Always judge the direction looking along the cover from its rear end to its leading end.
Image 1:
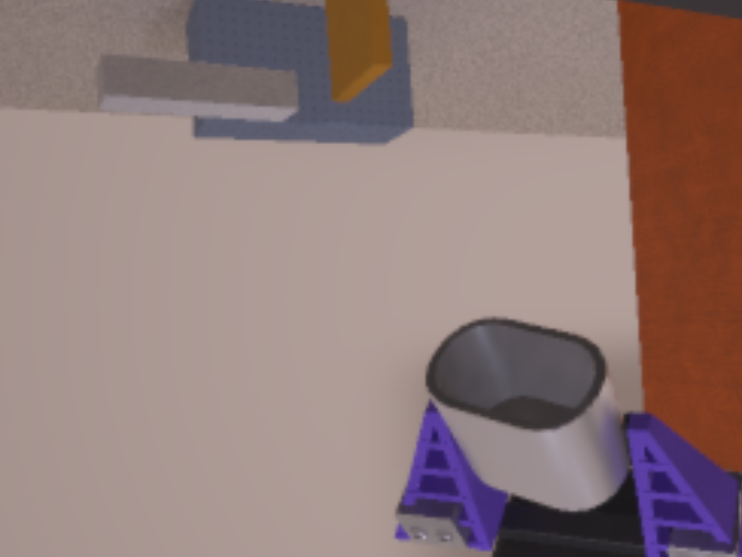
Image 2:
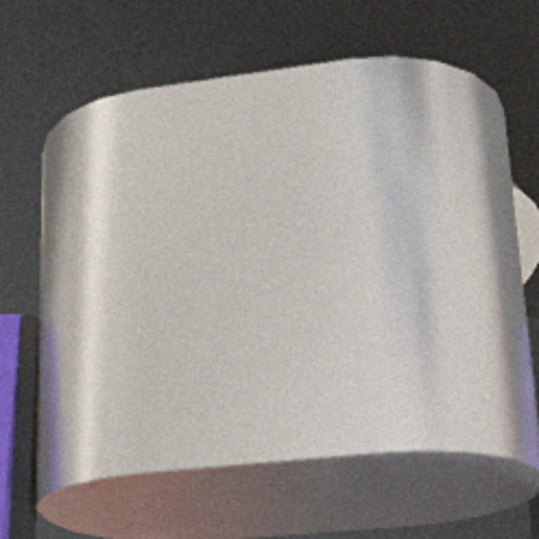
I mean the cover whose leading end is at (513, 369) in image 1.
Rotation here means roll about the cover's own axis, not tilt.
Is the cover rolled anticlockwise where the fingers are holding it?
Yes
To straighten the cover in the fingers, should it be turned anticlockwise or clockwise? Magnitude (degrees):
13° clockwise
